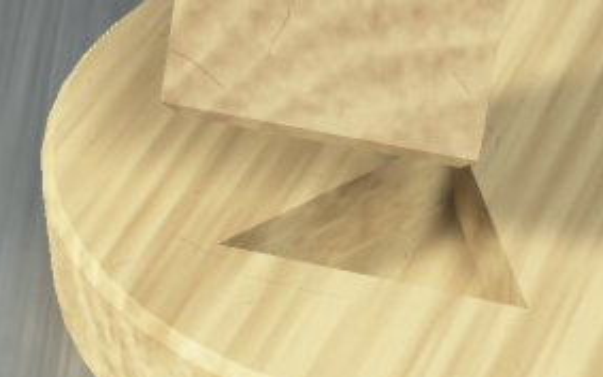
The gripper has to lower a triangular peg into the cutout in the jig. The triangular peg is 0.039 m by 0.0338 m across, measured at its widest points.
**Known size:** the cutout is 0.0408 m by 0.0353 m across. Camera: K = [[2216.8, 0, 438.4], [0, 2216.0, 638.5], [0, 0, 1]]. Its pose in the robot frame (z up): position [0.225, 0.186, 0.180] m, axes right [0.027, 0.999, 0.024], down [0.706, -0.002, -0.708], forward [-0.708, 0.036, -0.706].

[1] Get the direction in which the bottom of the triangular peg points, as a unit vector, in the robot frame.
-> [0.48, -0.17, -0.86]
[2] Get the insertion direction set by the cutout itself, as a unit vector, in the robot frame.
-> [0.00, 0.00, -1.00]
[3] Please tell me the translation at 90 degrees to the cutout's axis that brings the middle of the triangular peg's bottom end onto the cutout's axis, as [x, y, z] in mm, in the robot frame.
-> [1.0, 8.4, 0.0]
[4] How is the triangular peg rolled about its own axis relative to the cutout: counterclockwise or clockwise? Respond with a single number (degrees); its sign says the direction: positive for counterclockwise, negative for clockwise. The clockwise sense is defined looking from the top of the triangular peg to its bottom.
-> +7
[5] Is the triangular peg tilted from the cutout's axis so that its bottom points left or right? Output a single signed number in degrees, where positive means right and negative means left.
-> -9
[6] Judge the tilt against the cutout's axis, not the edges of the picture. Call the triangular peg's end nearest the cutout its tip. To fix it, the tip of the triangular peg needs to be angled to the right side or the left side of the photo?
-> It needs to be angled to the right side.
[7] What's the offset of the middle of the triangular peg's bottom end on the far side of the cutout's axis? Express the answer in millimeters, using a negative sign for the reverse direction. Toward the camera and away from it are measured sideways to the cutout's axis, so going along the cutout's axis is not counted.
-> +1
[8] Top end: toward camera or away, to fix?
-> toward
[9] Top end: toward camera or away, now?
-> away
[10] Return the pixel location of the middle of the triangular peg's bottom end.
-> (334,139)
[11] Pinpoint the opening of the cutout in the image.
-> (400,224)
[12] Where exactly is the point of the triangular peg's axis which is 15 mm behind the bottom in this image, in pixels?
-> (353,15)
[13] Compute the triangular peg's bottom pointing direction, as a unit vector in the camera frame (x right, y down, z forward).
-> [-0.17, 0.95, 0.26]
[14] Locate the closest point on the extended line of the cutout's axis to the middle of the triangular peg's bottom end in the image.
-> (401,144)
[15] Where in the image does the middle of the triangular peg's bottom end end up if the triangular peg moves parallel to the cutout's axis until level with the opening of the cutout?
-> (335,220)
